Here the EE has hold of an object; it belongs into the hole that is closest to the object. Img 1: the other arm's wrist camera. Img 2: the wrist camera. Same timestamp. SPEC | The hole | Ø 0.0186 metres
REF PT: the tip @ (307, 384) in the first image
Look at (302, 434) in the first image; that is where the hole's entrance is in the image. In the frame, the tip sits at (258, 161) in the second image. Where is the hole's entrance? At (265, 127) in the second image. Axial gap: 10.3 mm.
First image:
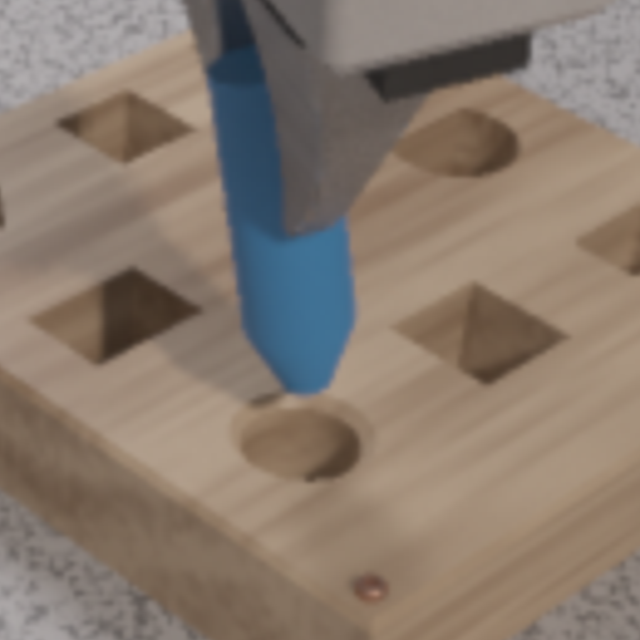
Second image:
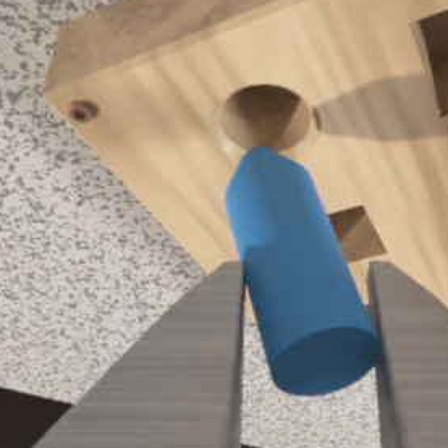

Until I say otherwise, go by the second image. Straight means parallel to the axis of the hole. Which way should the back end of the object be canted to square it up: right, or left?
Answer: It should be canted left.

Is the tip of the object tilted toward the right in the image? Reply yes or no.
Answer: no

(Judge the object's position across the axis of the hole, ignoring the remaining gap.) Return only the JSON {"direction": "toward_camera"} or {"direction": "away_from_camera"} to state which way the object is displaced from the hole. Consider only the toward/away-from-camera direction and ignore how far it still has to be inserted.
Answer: {"direction": "toward_camera"}

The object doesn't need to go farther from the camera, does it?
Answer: Yes, it does.

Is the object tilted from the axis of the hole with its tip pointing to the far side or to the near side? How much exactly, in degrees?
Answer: far side, 8.6 deg
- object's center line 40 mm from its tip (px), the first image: (274, 121)
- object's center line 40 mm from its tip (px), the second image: (311, 320)
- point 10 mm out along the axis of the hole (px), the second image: (264, 163)
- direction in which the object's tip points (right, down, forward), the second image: [-0.23, -0.72, 0.66]
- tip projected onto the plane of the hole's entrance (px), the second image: (258, 124)
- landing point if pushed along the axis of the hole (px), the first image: (300, 440)
